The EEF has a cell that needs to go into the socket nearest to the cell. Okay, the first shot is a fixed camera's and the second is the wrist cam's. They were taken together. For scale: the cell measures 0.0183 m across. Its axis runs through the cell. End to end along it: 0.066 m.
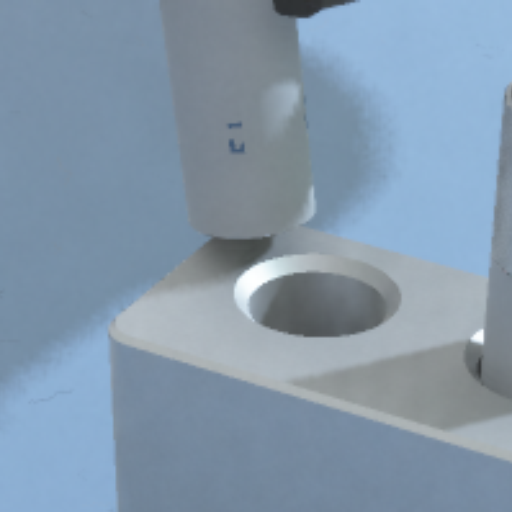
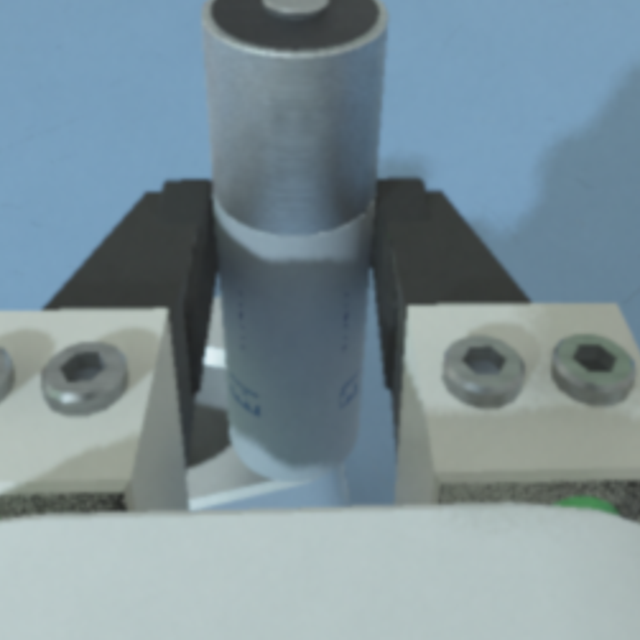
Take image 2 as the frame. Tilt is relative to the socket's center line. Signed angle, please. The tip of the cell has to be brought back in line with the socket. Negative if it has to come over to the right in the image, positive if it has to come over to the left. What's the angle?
-8°

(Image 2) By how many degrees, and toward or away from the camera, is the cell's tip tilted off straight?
4 degrees, away from the camera.

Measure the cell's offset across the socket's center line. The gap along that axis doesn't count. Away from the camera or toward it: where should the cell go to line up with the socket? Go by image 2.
Away from it

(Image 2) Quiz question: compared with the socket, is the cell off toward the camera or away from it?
Toward it
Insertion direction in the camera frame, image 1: [-0.06, 0.78, 0.62]
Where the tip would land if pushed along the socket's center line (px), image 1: [252, 234]
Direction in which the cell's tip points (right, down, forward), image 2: [-0.04, 0.82, 0.57]
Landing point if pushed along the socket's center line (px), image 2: [297, 438]
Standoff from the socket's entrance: 2.8 mm
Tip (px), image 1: [252, 217]
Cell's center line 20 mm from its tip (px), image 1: [236, 79]
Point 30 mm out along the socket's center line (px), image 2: [133, 257]
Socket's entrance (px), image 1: [317, 294]
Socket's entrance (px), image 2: [185, 405]
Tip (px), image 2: [294, 425]
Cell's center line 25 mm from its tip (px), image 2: [294, 300]
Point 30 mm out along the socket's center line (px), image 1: [322, 90]

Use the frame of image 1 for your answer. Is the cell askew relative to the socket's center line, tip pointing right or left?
Right

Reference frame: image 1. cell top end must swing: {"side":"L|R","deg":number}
{"side":"R","deg":7}

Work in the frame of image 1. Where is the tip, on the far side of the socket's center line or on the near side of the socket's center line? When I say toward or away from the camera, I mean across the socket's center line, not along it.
Far side
